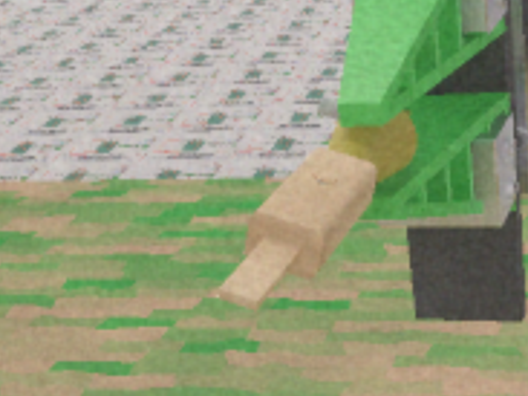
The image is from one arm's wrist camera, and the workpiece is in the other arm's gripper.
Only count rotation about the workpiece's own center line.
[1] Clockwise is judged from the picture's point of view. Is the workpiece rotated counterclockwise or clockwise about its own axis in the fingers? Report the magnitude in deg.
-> Clockwise, 19°
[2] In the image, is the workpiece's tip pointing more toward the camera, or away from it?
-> Toward
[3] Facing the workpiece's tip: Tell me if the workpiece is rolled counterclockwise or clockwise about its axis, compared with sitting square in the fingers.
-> Clockwise
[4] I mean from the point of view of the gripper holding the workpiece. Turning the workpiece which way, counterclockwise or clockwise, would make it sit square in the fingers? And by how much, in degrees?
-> Clockwise, 19°
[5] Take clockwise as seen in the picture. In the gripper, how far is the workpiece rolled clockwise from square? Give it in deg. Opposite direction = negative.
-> 19
